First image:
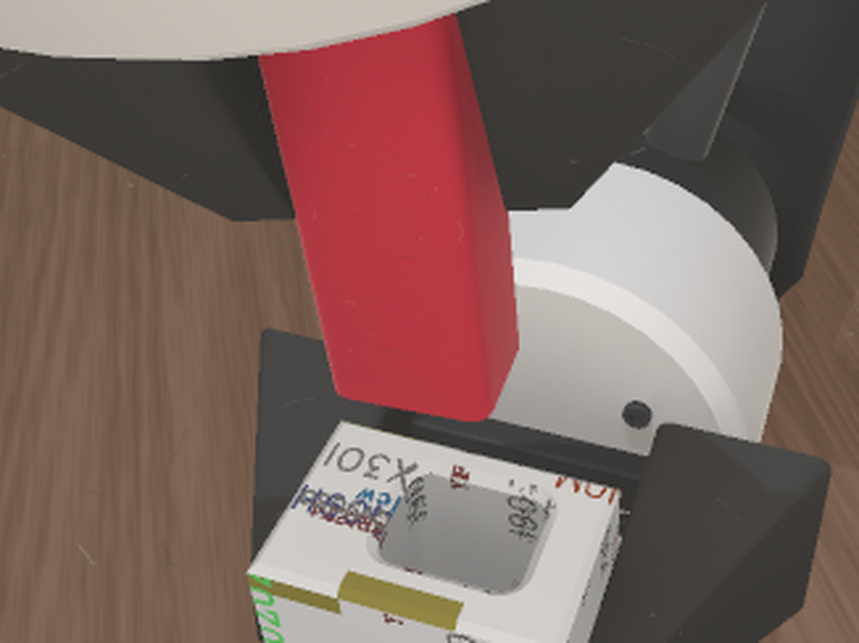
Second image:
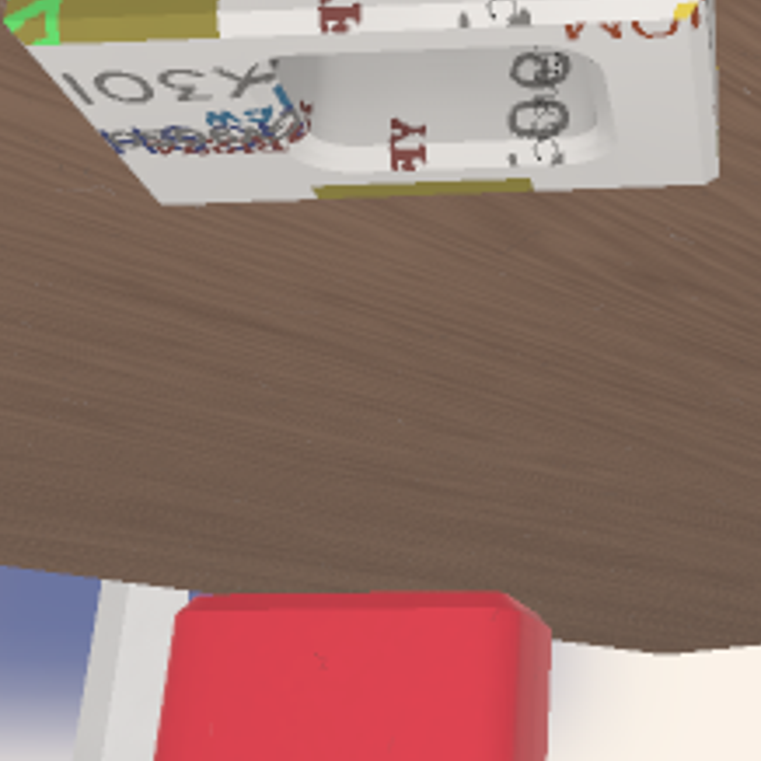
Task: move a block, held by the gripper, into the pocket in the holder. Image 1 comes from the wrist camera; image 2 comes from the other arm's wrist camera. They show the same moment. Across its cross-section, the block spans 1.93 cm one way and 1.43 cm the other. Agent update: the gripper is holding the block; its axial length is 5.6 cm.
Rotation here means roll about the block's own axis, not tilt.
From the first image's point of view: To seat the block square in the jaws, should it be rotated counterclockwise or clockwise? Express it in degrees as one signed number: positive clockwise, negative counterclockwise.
-14.2
